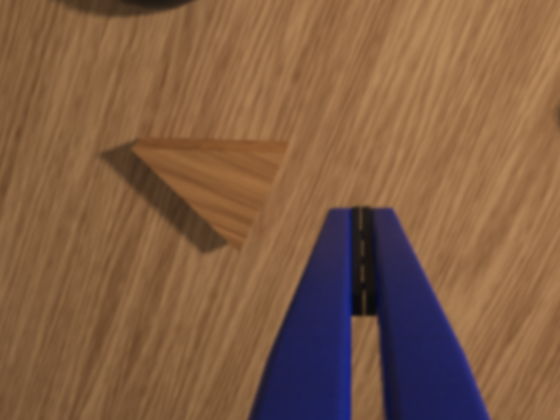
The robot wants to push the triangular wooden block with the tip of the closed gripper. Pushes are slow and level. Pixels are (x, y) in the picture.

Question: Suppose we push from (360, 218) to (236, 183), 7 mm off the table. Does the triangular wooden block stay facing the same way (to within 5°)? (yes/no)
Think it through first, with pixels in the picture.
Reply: In the picture, it goes mostly left.
The center of mass is at (222, 179).
The push's line passes through the center of mass.
Pushing left, through the center of mass, slides it with almost no turn.
Answer: yes
